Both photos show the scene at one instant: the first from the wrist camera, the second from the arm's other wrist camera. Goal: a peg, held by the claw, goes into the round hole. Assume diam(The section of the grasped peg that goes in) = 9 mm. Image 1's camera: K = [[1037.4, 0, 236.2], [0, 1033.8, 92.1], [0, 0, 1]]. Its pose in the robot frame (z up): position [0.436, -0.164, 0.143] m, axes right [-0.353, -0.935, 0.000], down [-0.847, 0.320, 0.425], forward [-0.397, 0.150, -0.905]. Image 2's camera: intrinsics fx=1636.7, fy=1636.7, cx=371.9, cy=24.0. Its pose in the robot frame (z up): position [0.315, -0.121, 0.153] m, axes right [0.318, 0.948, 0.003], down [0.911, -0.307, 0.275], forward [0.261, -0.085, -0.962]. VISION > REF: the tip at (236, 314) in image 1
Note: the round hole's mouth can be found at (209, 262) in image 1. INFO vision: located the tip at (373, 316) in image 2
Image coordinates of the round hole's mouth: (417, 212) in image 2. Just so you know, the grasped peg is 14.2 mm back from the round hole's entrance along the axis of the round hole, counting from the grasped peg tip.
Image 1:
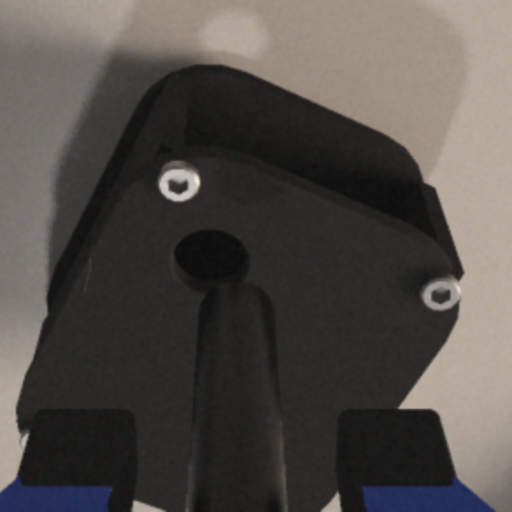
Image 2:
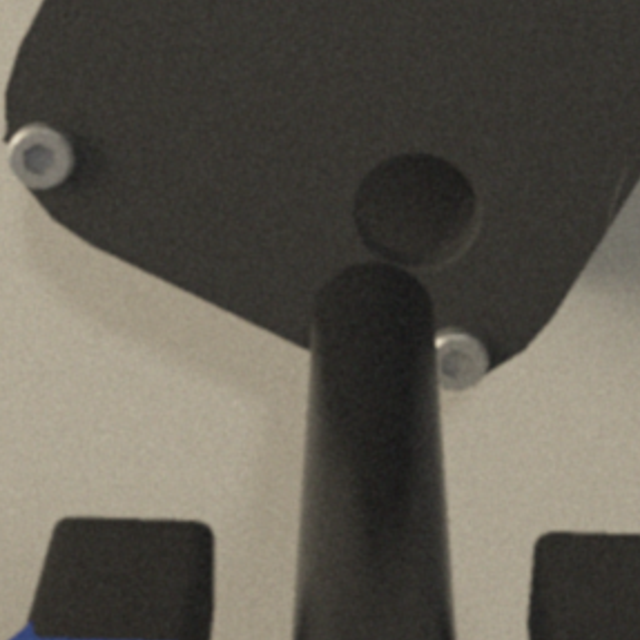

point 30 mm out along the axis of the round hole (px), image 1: (202, 426)
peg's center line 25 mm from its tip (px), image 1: (236, 459)
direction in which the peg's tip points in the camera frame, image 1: [0.00, -0.35, 0.94]
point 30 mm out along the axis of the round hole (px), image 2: (431, 394)
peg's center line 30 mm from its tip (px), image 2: (373, 592)
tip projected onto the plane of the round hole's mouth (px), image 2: (372, 238)
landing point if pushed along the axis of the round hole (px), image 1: (236, 247)
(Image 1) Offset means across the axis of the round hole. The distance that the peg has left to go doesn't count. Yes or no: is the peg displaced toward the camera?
Yes
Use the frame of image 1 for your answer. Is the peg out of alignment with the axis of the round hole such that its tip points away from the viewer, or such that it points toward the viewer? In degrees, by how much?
away, 5°
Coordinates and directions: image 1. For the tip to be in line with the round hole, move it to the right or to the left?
left
